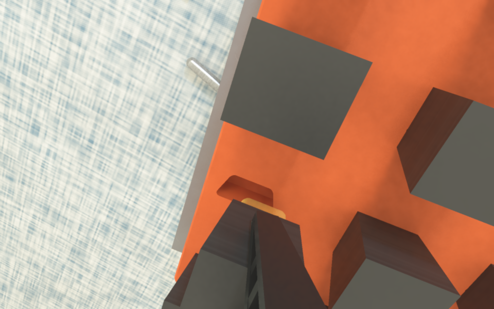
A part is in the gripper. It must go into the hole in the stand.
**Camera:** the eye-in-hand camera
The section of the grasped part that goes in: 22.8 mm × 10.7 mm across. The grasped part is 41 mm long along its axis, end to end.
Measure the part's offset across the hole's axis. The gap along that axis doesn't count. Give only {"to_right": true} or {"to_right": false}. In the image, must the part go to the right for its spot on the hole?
{"to_right": false}
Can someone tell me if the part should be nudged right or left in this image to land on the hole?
It should be nudged left.
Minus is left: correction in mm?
-7 mm
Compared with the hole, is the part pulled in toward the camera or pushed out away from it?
Pushed out
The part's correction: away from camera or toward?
Toward the camera.
